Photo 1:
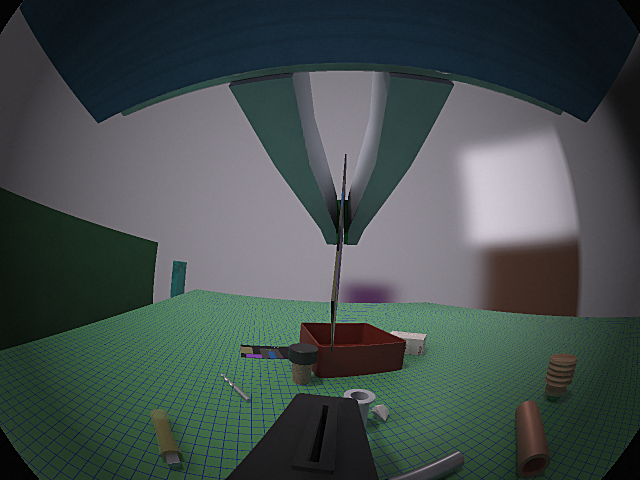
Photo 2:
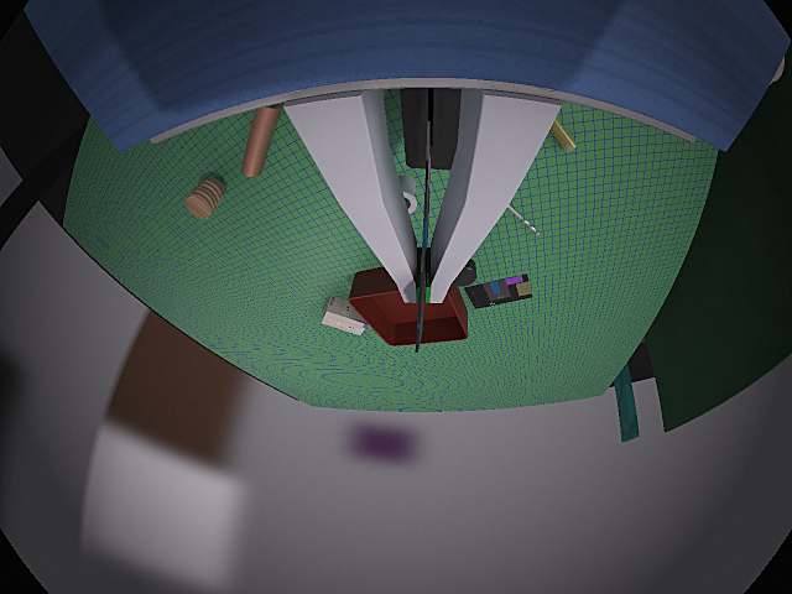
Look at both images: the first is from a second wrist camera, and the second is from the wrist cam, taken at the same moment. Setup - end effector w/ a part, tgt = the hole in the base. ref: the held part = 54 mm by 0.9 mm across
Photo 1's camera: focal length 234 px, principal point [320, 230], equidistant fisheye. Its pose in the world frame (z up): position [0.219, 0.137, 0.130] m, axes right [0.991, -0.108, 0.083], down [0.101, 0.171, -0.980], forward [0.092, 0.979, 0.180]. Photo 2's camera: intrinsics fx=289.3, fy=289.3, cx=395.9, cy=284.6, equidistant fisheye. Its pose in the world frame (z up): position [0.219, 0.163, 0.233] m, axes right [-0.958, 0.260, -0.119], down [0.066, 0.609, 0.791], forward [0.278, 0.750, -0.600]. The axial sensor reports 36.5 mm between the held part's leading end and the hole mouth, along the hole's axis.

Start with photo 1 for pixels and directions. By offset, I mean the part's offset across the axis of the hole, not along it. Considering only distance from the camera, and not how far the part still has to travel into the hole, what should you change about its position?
Move it closer to the camera
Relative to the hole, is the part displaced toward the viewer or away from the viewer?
Away from the viewer
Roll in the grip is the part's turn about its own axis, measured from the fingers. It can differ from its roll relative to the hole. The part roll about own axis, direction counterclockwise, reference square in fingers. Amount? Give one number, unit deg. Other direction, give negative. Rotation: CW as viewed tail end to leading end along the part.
1
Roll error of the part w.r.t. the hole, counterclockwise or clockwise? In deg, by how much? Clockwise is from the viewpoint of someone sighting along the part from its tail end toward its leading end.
0°
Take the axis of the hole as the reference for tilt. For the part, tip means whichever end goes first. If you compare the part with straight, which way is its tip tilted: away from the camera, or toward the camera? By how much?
Toward the camera, 20 degrees
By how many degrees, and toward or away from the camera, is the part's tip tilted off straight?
20 degrees, toward the camera.
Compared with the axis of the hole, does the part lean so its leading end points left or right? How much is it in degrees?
0°
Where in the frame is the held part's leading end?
[331, 333]
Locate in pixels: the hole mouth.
[322, 425]
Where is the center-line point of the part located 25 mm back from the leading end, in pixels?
[337, 278]
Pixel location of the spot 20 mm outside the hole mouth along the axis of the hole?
[327, 376]
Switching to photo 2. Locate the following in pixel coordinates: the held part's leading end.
[429, 153]
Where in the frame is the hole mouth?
[430, 109]
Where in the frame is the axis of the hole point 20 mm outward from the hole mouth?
[429, 129]
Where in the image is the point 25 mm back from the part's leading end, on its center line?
[427, 202]
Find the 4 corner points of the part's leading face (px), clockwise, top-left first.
[427, 122], [429, 122], [430, 176], [428, 176]
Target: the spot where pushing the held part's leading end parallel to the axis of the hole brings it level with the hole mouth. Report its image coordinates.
[431, 113]
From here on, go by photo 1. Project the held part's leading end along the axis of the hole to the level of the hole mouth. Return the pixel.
[321, 422]
